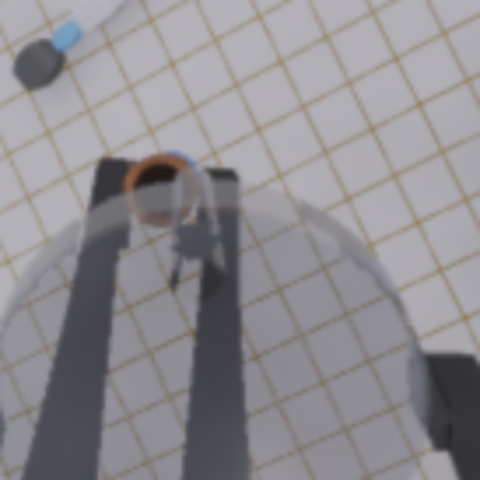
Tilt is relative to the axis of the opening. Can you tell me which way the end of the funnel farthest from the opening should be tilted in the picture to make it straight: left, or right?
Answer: Left
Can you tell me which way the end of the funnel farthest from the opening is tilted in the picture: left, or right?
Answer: Right
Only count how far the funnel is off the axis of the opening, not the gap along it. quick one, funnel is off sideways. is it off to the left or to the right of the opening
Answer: to the right
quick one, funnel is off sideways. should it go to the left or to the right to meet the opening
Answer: to the left
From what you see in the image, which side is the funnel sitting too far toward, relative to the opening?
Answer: The right
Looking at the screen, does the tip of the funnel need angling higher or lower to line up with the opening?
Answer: Lower
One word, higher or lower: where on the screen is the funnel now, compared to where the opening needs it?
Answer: higher
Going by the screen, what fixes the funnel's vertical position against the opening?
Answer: Bring it lower
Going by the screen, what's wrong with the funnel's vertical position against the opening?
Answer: It's high
